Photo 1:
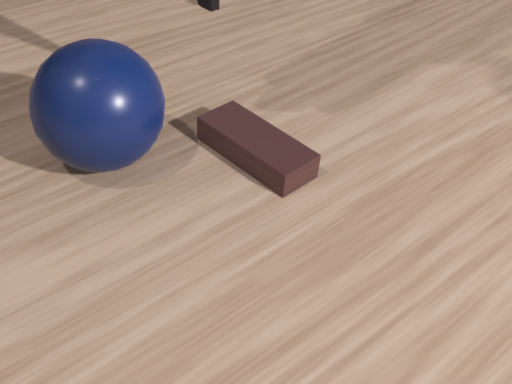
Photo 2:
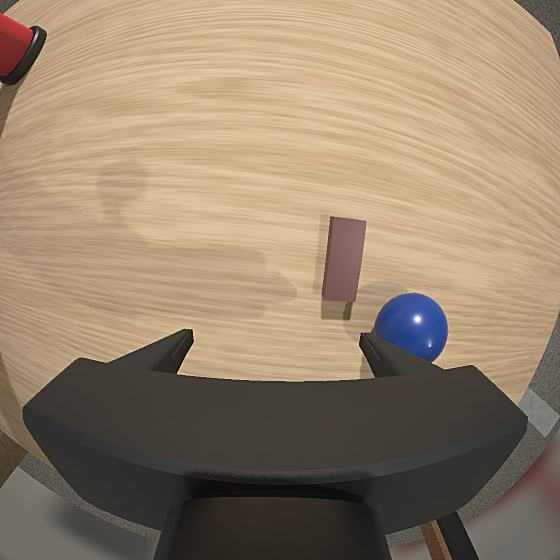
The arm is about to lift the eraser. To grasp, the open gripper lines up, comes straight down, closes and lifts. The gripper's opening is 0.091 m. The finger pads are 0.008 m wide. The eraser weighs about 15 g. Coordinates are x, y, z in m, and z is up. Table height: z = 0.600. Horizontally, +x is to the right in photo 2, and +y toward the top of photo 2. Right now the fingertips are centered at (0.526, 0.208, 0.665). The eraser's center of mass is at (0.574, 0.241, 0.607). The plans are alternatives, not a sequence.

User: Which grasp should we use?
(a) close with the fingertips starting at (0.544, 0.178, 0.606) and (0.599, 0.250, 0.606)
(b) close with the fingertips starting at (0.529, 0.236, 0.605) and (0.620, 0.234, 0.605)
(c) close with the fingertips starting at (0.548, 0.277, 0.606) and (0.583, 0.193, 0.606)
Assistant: (b)

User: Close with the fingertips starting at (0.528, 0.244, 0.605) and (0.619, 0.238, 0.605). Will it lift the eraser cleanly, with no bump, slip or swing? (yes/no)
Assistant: yes

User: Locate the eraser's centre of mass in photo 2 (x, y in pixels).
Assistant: (343, 259)

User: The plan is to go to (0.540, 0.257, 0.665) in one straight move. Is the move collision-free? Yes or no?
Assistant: Yes

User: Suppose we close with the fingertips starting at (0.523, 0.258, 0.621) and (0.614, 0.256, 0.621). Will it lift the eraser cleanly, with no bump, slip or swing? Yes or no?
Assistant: No

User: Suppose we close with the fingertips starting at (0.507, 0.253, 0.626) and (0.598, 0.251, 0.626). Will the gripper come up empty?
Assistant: Yes

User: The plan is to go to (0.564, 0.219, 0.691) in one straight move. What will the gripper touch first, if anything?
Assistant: Nothing

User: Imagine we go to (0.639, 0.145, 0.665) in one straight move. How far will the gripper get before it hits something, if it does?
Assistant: All the way
